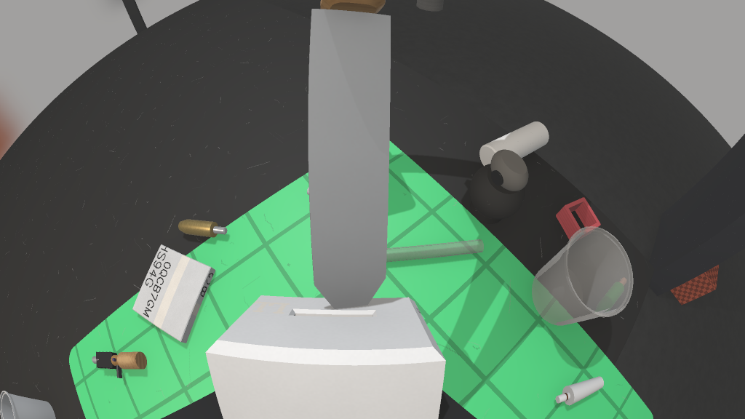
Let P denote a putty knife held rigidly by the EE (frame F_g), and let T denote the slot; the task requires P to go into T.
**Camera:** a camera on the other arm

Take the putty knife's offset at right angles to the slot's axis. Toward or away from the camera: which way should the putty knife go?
Toward the camera

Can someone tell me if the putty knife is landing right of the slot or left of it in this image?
It's landing right of it.

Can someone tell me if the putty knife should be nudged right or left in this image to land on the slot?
It should be nudged left.

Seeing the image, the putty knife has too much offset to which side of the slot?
The right

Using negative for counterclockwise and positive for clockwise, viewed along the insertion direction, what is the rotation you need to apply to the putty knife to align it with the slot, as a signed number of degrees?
+14°

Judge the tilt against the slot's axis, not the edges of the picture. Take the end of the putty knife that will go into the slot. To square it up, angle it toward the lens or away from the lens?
Toward the lens

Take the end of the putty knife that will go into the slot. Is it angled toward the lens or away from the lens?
Away from the lens
